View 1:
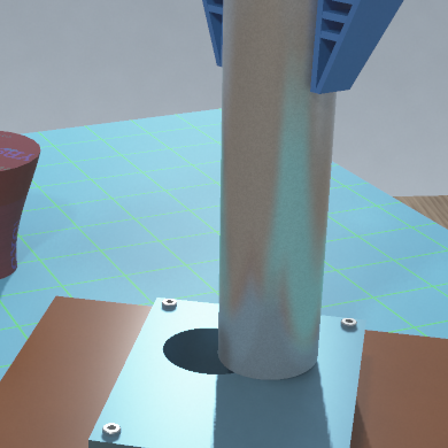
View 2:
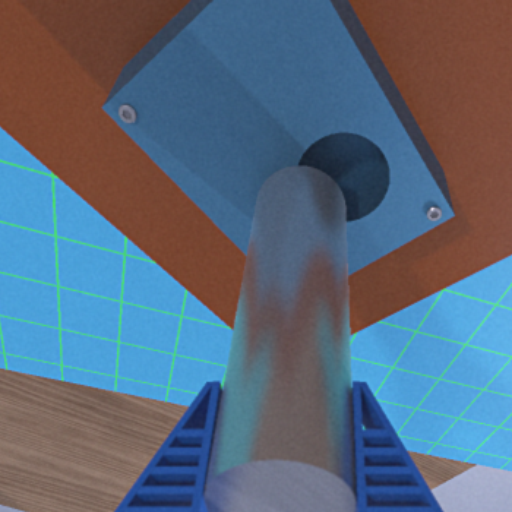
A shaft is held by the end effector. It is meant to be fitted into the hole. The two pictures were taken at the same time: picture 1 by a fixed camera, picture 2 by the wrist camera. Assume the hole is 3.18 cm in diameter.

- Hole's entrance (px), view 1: [212, 350]
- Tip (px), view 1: [267, 353]
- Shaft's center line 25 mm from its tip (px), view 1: [270, 283]
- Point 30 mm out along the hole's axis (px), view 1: [217, 265]
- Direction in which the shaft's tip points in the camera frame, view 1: [0.06, 0.83, 0.56]
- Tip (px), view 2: [301, 210]
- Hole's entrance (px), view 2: [342, 180]
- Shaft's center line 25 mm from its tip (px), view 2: [298, 250]
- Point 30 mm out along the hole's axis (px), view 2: [344, 233]
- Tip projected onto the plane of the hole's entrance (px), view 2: [301, 208]
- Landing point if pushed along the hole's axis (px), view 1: [267, 356]
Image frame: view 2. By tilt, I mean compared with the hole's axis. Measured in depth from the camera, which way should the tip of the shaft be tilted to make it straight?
Toward the camera
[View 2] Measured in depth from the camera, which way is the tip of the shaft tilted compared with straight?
Away from the camera
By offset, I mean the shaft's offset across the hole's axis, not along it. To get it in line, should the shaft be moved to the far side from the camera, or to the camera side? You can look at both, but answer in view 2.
To the camera side, 11 mm.
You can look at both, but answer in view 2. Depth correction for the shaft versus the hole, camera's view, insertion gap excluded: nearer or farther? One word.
nearer
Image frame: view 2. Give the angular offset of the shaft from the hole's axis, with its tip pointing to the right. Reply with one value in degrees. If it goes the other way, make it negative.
0
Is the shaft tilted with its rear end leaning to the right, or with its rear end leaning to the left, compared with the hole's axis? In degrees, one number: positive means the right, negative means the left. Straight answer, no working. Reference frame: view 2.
0
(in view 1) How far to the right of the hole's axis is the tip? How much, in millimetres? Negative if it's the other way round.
18
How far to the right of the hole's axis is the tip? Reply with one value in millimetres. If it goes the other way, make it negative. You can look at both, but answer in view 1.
18
